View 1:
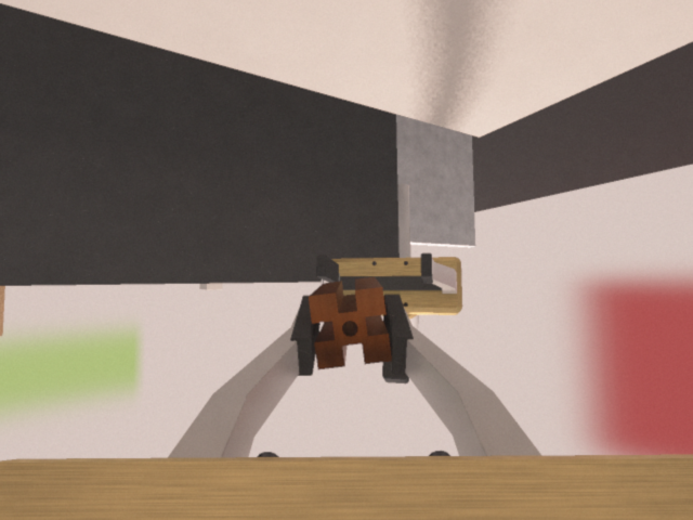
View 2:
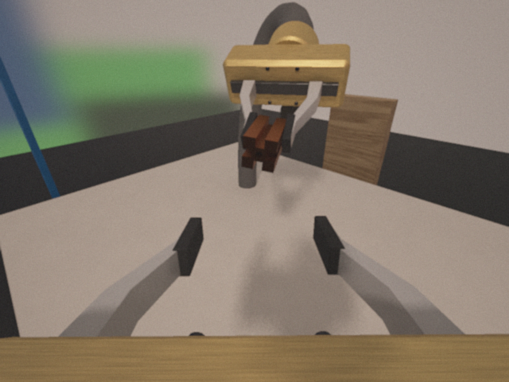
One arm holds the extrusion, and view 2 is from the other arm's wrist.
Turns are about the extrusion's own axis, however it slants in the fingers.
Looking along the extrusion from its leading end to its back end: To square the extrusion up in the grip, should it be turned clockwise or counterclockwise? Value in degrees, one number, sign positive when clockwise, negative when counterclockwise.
-7
